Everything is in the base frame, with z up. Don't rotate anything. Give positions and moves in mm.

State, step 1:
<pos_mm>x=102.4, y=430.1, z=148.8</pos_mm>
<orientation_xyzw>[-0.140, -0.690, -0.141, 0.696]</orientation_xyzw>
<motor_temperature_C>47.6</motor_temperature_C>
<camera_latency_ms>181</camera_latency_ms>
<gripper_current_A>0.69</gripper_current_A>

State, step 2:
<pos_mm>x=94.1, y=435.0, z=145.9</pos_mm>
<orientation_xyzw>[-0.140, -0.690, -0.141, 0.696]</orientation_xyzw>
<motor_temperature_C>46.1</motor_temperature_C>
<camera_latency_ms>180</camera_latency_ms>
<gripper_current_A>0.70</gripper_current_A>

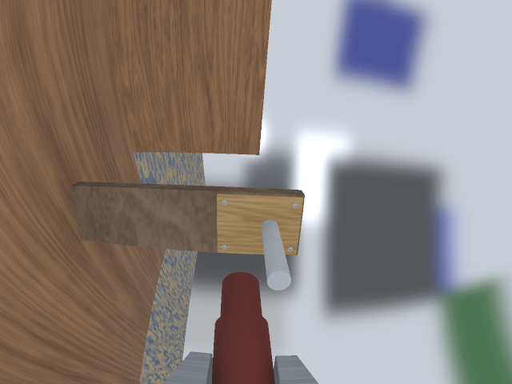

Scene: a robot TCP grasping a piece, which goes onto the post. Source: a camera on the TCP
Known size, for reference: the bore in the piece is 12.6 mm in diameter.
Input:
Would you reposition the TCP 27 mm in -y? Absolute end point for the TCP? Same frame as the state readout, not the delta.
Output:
x=94.1, y=408.0, z=145.9
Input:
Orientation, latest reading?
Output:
[-0.140, -0.690, -0.141, 0.696]
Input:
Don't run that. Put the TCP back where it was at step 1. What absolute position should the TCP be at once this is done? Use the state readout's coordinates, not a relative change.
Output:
x=102.4, y=430.1, z=148.8
